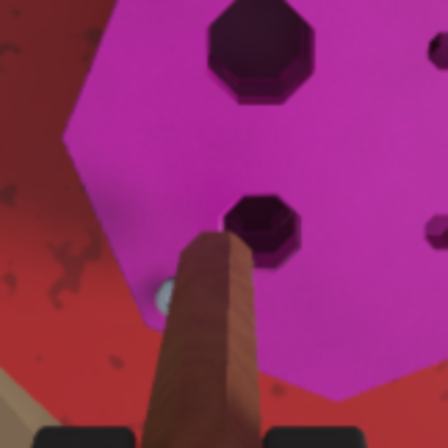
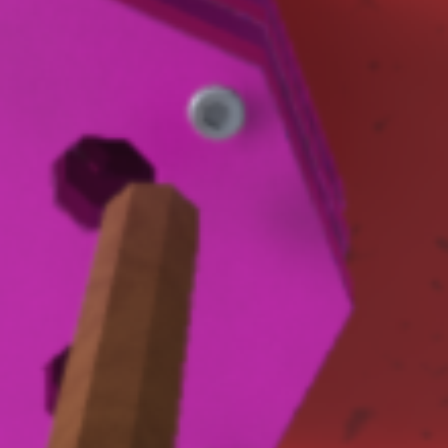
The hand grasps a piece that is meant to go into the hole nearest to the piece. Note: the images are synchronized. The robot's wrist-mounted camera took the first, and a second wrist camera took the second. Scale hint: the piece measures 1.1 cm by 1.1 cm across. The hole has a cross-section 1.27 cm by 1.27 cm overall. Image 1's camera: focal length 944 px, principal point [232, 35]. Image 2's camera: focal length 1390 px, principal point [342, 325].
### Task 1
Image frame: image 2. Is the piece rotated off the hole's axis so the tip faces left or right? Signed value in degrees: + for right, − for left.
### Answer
-1
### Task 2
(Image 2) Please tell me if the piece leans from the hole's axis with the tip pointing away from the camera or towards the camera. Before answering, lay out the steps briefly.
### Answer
If it were straight, the piece would be seen about 25° from end-on
It's seen about 28° from end-on
Its tail end leans 28 - 25 = 3° away from the camera, so its tip points towards the camera
So: towards
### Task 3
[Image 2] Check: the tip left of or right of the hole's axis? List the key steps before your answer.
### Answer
Tip at [153, 225], hole at [106, 186]
Gap along the axis ≈ 13.4 mm
Pushed straight in, it lands at [162, 181]
Its miss has a component of 53.6 px right
Scale that way ≈ 7.96 px/mm
Offset = 53.6 / 7.96 = 6.7 mm
So: right
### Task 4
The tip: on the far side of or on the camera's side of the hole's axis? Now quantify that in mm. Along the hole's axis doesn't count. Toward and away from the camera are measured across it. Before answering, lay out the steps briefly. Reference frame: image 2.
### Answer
Image 2: tip at [153, 225], hole at [106, 186]
Image 1: tip at [215, 266], hole at [260, 232]
Let g be the gap along the axis, d the offset away from image 2's camera, and s the offset to the right in image 2
s ≈ 6.7 mm
In image 2 it looks 2.8 mm out along the axis: 0.4 g + 0.91 d - 0.04 s = 2.8
In image 1 it looks 4.5 mm out along the axis: 0.32 g - 0.9 d - 0.29 s = 4.5
Solving: g = 13.2 mm, d = -2.4 mm
So: camera's side, 2.4 mm
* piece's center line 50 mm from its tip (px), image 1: [204, 419]
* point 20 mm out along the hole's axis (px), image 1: [263, 276]
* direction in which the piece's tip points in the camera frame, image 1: [0.01, -0.06, 1.00]
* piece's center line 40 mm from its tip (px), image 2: [118, 419]
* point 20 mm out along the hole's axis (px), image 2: [86, 253]
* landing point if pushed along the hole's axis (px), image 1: [217, 237]
